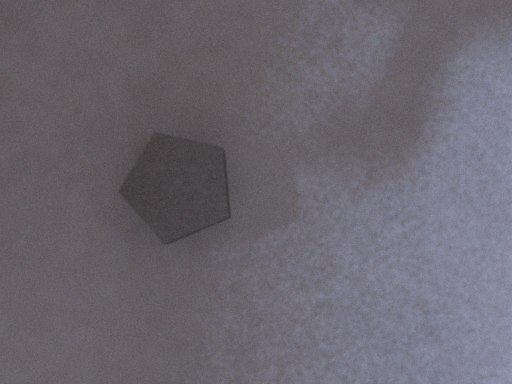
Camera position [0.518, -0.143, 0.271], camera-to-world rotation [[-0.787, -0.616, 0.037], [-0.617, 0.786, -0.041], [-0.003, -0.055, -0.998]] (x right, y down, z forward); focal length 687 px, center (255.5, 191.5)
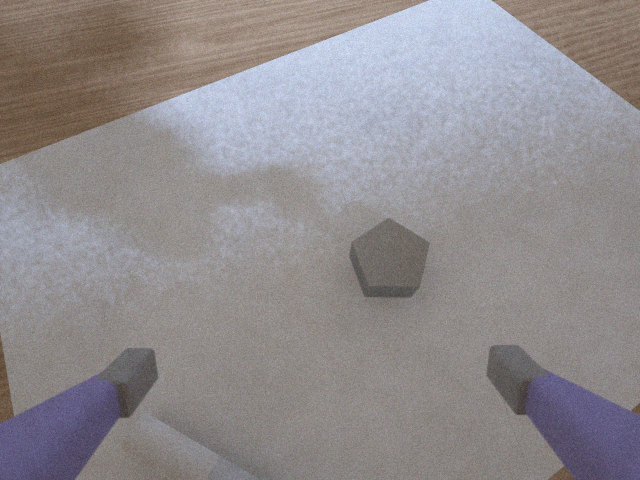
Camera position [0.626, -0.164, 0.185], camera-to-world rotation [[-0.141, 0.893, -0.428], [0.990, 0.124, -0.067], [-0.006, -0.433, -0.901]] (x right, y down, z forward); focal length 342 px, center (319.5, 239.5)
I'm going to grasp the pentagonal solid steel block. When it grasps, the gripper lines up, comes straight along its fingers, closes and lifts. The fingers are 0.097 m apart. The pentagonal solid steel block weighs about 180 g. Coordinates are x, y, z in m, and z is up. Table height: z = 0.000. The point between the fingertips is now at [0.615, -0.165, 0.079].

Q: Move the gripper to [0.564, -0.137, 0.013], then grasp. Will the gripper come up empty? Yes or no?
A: No
